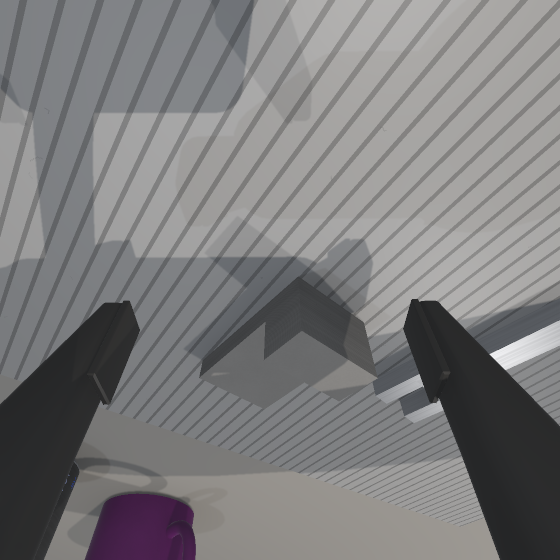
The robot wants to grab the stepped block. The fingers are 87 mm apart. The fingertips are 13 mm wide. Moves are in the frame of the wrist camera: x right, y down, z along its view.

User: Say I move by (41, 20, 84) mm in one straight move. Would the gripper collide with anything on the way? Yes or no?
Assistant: Yes
